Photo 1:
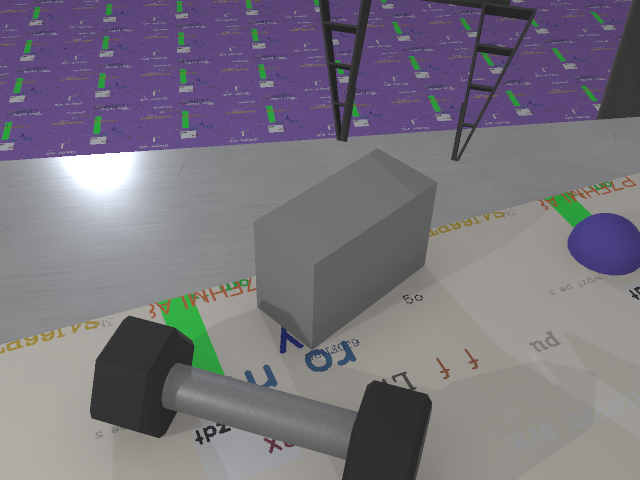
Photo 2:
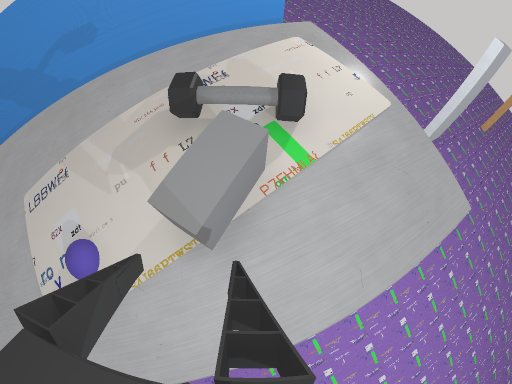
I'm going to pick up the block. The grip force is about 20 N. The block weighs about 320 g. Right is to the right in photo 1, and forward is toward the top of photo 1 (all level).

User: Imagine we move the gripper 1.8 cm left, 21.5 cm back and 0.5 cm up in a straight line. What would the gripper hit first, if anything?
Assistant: The block
